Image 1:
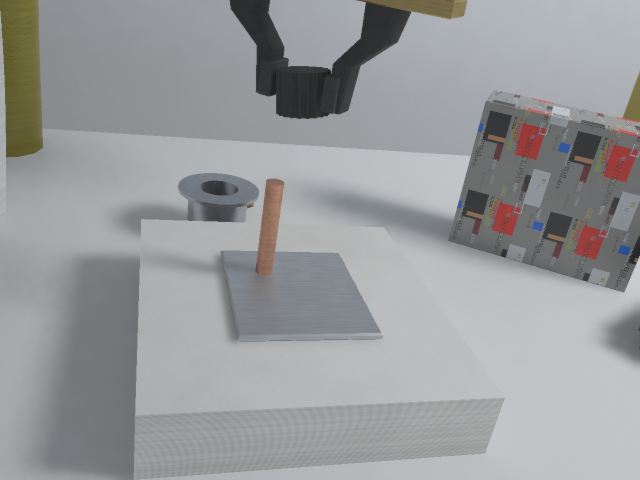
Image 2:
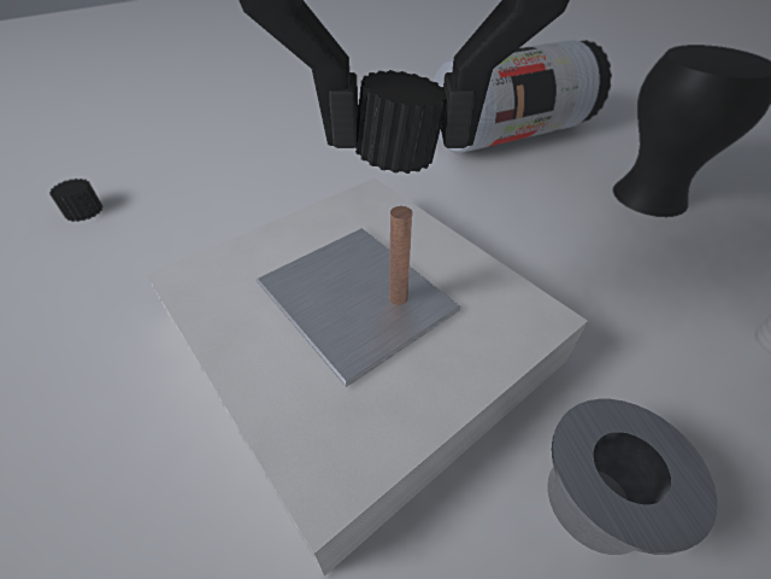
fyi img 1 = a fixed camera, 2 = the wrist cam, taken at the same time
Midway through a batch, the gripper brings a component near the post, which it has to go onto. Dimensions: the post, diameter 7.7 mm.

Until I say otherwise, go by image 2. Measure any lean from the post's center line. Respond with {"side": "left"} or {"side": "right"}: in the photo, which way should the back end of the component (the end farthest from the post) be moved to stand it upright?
{"side": "left"}

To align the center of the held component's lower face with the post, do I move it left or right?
right

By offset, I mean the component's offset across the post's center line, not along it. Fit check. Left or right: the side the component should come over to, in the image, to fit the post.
Right

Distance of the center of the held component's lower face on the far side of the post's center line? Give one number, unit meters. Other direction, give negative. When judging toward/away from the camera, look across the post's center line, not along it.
-0.0114

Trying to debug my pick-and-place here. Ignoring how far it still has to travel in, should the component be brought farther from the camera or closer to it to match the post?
Farther

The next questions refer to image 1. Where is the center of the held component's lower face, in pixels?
[303, 113]

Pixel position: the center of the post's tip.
[275, 181]

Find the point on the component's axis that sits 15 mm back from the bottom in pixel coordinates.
[303, 76]

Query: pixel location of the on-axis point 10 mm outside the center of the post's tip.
[278, 159]

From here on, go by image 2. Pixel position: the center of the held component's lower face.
[394, 152]

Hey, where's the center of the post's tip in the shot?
[401, 212]

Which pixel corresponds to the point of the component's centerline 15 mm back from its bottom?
[403, 97]

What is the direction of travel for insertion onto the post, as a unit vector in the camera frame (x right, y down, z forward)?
[0.00, 0.70, 0.71]

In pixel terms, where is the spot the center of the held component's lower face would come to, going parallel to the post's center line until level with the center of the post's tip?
[392, 232]

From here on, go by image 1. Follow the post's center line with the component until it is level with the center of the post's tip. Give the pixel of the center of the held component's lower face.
[294, 177]
